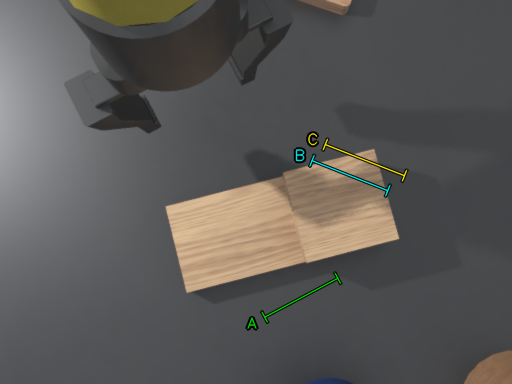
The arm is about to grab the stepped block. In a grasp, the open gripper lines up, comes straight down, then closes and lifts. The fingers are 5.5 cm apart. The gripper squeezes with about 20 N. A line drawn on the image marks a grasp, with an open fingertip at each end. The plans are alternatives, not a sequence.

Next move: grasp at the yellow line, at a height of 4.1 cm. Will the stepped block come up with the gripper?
No

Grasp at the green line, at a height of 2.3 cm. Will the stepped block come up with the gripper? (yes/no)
no
